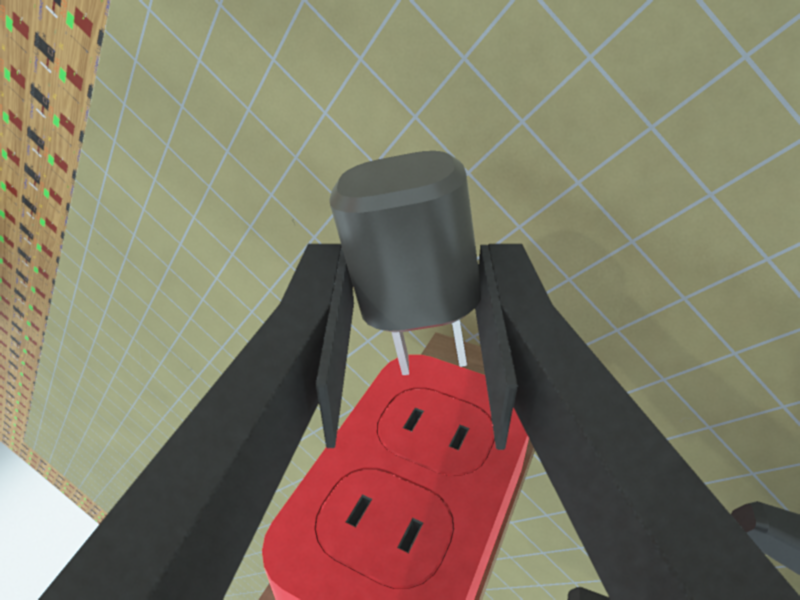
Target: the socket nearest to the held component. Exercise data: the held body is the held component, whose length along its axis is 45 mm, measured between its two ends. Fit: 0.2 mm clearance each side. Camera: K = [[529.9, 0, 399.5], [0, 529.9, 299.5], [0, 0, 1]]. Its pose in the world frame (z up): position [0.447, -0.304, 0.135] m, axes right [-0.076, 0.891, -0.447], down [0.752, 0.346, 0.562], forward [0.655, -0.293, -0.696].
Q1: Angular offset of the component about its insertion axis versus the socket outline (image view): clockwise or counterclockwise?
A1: counterclockwise
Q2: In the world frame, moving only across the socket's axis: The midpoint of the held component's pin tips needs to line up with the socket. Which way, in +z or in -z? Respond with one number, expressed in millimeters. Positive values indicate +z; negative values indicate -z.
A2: -1.8
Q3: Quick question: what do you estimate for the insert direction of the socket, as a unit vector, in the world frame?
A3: [1.00, 0.09, 0.00]
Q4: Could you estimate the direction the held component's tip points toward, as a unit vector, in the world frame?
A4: [0.96, 0.29, 0.00]
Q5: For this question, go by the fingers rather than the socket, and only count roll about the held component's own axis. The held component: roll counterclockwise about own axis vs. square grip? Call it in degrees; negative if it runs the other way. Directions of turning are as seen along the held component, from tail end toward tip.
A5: 1
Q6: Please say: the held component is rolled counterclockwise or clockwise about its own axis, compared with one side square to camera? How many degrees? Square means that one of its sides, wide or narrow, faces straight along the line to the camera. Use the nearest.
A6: 4 degrees clockwise
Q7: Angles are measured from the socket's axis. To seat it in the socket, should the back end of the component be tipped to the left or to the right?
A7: right
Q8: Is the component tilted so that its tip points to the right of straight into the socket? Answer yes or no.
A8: yes
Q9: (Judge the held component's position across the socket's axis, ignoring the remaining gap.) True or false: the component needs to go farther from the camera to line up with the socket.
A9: True
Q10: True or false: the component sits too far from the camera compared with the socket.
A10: False
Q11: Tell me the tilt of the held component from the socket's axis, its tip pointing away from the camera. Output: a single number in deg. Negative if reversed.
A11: -4
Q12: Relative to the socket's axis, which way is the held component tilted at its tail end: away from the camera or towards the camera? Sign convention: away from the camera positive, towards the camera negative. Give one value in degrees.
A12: 4
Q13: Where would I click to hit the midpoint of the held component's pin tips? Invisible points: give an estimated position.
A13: [433, 362]
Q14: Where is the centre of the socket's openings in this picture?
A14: [436, 428]
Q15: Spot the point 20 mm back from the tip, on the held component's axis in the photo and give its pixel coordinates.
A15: [418, 288]
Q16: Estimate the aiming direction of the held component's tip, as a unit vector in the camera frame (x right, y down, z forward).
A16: [0.19, 0.82, 0.54]
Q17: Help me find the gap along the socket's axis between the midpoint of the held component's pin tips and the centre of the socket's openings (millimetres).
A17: 25.0
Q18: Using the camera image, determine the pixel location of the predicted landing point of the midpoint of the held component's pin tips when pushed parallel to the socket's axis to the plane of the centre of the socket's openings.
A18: [430, 432]
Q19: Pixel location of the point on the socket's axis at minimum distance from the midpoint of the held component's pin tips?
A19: [439, 358]
